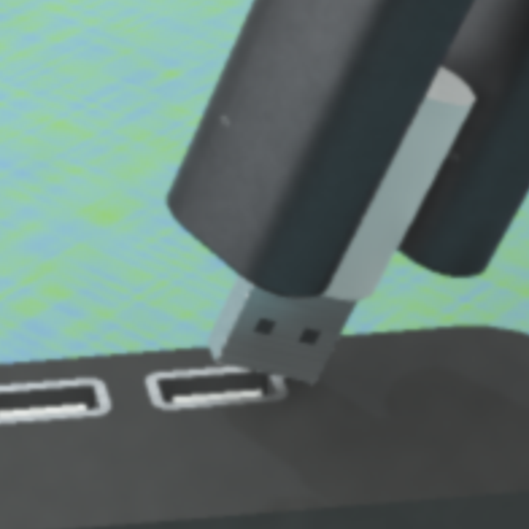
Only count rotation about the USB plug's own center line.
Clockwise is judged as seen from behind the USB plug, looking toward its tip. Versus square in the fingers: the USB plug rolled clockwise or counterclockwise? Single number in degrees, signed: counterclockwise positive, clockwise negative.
-30
